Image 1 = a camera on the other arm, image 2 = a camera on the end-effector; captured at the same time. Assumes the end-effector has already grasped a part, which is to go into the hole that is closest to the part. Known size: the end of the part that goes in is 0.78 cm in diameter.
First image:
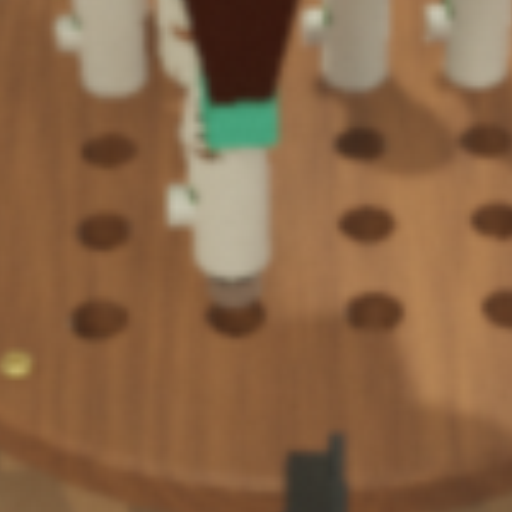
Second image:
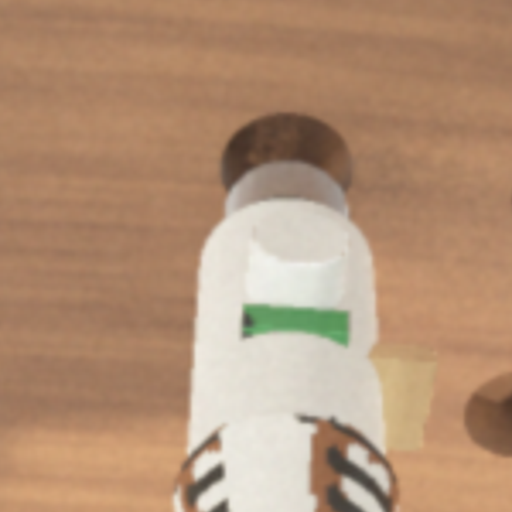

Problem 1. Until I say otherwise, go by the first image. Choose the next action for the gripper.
It's lined up and straight, so push it straight in.
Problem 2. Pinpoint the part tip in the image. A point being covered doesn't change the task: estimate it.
(234, 289)
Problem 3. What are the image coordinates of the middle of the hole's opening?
(236, 315)
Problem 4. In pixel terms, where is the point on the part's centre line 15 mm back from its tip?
(230, 206)
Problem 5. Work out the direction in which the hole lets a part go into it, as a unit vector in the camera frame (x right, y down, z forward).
[0.01, 0.66, 0.75]
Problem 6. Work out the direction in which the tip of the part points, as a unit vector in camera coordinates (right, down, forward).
[0.01, 0.66, 0.75]
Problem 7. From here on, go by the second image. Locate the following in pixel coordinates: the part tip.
(286, 209)
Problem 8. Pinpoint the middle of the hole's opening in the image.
(286, 169)
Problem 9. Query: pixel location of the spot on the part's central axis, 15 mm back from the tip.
(286, 351)
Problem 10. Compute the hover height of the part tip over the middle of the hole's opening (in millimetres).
5.0
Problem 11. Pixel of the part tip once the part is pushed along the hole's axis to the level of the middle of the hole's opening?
(286, 169)
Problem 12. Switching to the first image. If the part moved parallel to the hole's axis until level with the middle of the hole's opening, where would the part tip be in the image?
(236, 315)
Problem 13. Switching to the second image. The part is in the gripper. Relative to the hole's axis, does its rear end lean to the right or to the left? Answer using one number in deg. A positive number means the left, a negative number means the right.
0
